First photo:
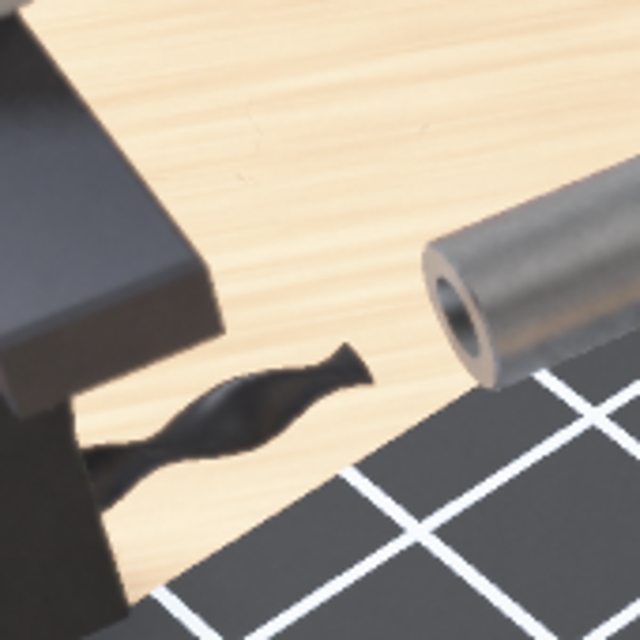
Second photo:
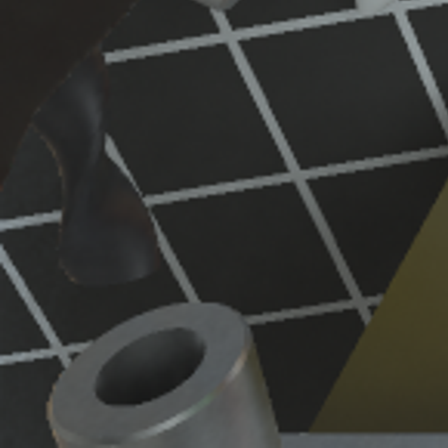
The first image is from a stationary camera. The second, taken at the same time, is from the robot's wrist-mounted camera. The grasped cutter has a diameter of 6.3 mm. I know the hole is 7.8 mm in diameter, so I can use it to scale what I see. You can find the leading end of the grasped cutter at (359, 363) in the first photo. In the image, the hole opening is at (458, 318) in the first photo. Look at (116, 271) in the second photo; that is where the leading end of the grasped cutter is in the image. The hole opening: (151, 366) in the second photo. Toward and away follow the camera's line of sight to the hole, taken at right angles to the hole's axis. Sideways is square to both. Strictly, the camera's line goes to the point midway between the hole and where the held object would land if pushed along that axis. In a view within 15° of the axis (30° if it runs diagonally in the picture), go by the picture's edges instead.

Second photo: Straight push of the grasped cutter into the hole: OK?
Yes. It's lined up and straight, so slide it straight in.
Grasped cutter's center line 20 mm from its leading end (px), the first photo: (144, 457)
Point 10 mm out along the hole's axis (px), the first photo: (355, 362)
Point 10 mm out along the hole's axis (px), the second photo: (120, 269)
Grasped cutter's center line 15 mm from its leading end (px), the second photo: (66, 111)
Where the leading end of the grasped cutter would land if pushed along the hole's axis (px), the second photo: (146, 366)
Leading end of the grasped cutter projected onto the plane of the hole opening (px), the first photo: (460, 320)
